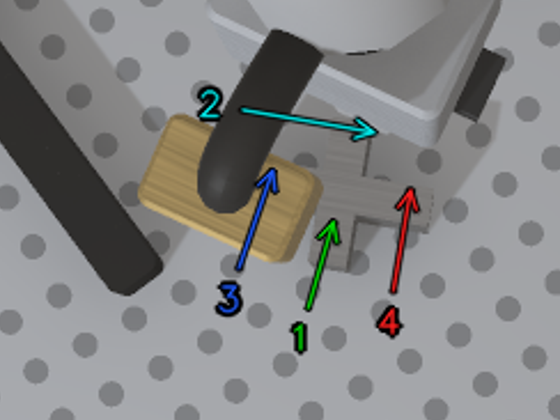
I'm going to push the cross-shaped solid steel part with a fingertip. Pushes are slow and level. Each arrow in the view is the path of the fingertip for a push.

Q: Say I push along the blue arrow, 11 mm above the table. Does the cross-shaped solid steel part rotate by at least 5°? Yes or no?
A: Yes
